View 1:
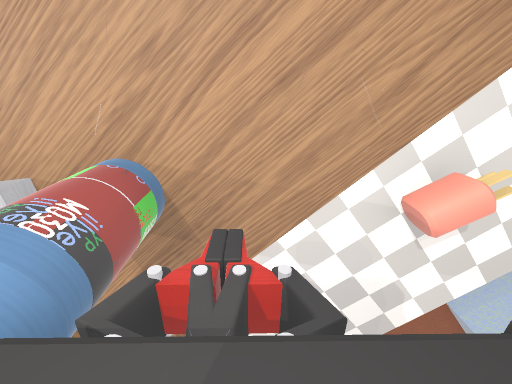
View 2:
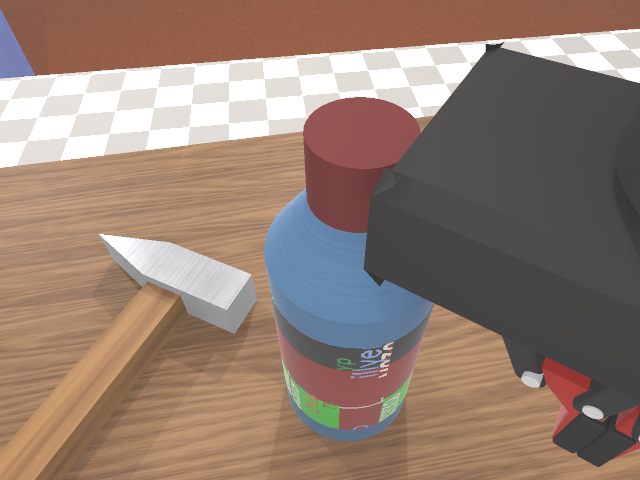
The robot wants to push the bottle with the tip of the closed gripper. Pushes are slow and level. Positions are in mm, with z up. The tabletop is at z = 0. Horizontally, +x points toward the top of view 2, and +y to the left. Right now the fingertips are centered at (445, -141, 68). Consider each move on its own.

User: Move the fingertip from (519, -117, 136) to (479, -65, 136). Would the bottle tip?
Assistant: Yes

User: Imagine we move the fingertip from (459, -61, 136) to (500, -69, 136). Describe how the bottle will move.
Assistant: It starts to tip over.
